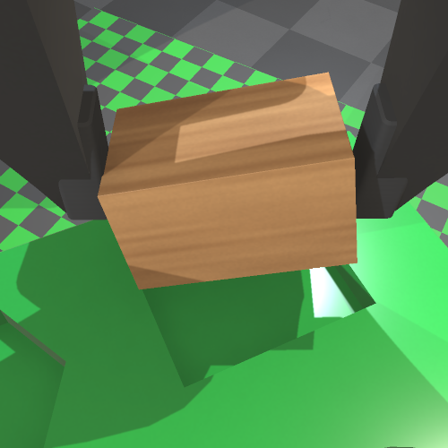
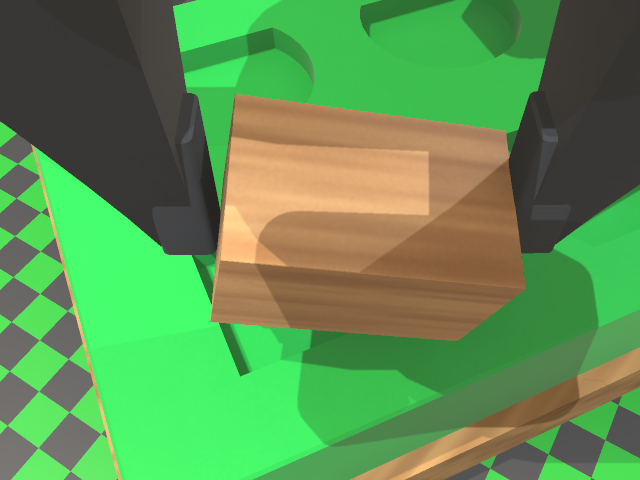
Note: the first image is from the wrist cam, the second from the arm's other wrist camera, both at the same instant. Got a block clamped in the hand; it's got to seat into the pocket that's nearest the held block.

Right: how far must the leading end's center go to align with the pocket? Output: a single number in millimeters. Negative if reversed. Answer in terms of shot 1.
3.8
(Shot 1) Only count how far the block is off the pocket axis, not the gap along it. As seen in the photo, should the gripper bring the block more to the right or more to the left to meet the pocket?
It should bring it more to the right.
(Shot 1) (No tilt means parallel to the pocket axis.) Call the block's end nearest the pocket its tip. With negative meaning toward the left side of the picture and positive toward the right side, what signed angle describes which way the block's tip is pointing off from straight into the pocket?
+13°
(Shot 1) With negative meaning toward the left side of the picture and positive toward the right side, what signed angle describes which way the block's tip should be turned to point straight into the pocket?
-13°
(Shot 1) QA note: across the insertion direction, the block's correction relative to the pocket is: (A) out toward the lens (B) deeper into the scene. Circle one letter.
A
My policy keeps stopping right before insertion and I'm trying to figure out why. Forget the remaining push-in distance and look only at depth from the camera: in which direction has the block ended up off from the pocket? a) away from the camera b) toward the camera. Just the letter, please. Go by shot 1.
a
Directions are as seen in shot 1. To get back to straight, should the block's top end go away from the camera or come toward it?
Toward
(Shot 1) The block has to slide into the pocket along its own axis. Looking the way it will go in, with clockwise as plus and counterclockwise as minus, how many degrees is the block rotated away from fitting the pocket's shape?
+24°
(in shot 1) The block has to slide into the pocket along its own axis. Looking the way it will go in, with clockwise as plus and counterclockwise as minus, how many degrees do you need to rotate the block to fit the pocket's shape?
-24°
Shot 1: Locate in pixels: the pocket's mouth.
[252, 285]
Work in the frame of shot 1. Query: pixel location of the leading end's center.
[242, 228]
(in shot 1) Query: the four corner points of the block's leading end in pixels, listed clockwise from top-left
[149, 199], [334, 172], [357, 263], [139, 289]
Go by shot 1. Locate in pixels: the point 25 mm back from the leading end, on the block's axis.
[222, 137]
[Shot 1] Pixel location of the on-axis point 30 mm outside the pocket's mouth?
[263, 209]
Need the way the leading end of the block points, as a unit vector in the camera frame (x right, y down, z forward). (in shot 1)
[0.21, 0.72, 0.67]
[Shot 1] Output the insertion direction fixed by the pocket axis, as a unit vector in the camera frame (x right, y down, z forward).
[0.01, 0.60, 0.80]
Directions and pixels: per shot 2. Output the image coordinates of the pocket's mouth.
[322, 270]
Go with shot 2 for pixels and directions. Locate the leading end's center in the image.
[337, 259]
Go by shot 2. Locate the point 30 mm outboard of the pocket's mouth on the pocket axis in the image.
[322, 174]
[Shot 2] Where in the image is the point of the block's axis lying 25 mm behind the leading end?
[374, 194]
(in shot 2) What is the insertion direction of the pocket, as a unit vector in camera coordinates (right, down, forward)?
[0.00, 0.59, 0.81]
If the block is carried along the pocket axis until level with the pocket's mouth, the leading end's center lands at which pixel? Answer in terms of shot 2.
[336, 298]
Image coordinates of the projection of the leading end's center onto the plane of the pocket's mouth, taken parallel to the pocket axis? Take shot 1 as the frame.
[238, 260]
